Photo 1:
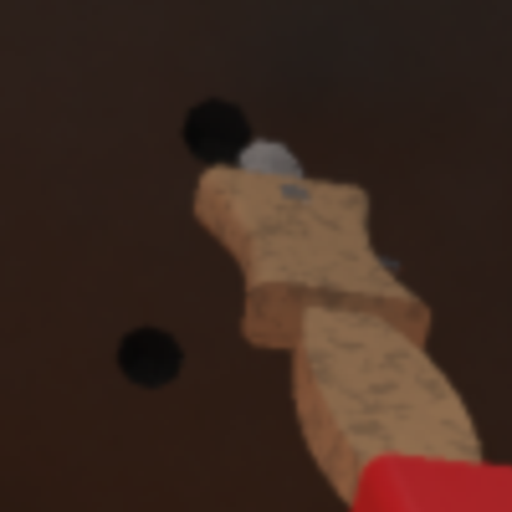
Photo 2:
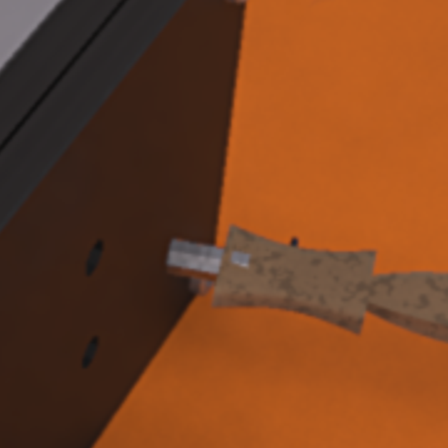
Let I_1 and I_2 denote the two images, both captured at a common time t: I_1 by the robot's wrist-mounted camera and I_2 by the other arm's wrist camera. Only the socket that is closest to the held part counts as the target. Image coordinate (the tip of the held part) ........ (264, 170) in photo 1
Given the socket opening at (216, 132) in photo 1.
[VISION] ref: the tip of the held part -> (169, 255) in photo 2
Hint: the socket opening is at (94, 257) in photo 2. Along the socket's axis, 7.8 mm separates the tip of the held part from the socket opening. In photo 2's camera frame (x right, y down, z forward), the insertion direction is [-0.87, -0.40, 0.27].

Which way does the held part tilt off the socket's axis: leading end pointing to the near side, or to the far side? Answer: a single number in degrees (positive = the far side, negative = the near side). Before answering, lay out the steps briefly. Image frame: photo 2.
If it were straight, the held part would be seen about 74° from end-on
It's seen about 85° from end-on
Its back end leans 85 - 74 = 11° to the far side, so its leading end points to the near side
So: -11

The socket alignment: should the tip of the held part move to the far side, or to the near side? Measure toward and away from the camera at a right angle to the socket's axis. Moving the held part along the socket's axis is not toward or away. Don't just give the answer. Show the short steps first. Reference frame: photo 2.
Photo 2: leading end at (169, 255), socket at (94, 257)
Photo 1: leading end at (264, 170), socket at (216, 132)
Let g be the gap along the axis, d the offset away from photo 2's camera, and s the offset downward in photo 2
s ≈ -3.3 mm
In photo 2 it looks 7.9 mm out along the axis: 0.95 g + 0.31 d = 7.9
In photo 1 it looks 3.5 mm across the axis (right is positive): 0.68 d - 0.74 s = 3.5
Solving: g = 7.8 mm, d = 1.6 mm
So: Near side
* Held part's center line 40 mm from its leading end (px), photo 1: (405, 466)
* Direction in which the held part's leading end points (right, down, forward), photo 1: [-0.26, -0.53, 0.80]
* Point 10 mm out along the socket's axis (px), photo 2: (172, 289)
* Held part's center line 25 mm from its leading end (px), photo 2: (389, 296)
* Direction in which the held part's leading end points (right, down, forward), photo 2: [-0.97, -0.20, 0.13]
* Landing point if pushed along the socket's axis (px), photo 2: (108, 232)
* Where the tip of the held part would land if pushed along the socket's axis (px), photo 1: (273, 134)
